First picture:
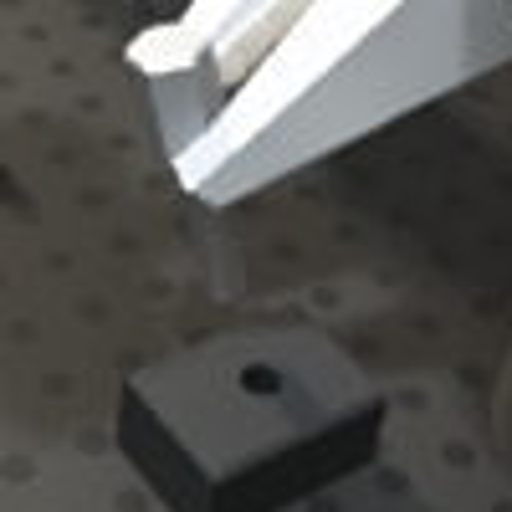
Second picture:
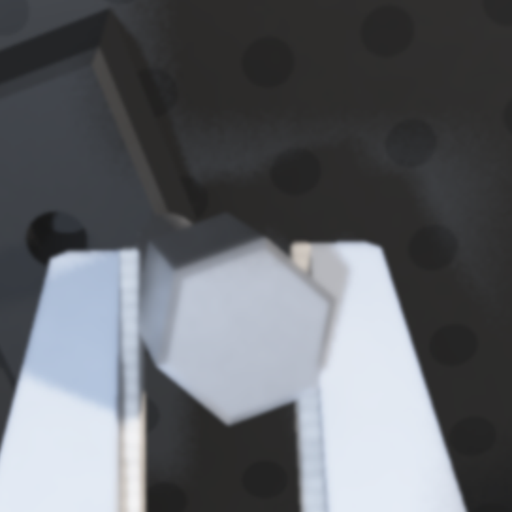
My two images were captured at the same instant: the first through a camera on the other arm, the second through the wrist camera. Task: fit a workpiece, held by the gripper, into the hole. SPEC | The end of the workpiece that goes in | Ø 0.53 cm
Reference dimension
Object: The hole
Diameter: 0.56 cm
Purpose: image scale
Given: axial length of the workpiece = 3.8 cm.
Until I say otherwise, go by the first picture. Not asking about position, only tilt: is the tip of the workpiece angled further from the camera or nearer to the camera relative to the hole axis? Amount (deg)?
Nearer, 1°

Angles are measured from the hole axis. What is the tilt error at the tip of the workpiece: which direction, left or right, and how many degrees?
Right, 19°

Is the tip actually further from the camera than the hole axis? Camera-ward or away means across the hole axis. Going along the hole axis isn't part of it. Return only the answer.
Yes

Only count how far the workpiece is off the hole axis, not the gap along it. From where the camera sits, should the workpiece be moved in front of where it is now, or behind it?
in front

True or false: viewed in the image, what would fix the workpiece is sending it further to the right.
True

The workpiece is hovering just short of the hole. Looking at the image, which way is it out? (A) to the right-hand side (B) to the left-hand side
B
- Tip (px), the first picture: (226, 288)
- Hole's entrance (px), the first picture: (260, 380)
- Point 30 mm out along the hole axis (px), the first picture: (297, 207)
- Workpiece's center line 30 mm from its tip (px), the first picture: (180, 100)
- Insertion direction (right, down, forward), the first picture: [-0.12, 0.76, 0.64]
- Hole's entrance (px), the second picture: (56, 240)
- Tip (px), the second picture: (167, 245)
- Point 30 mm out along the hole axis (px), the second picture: (11, 415)
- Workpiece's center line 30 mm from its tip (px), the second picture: (224, 308)
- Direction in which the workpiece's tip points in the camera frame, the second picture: [-0.10, -0.14, 0.98]
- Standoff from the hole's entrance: 7 mm
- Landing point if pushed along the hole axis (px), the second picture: (169, 211)
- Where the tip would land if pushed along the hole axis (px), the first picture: (219, 327)
